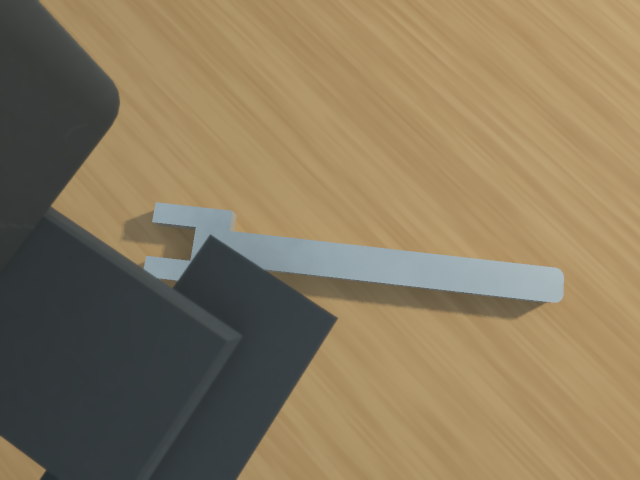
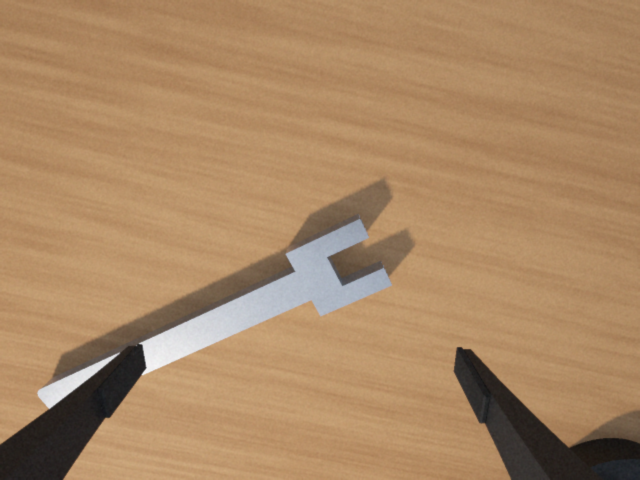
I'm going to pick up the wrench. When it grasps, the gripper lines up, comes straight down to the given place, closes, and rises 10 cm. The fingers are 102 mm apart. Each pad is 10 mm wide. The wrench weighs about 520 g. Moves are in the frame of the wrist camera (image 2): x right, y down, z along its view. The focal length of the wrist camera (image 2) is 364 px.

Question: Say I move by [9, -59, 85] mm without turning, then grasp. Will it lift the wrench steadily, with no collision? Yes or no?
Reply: No

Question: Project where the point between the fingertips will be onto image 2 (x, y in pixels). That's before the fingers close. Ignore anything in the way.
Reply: [322, 203]
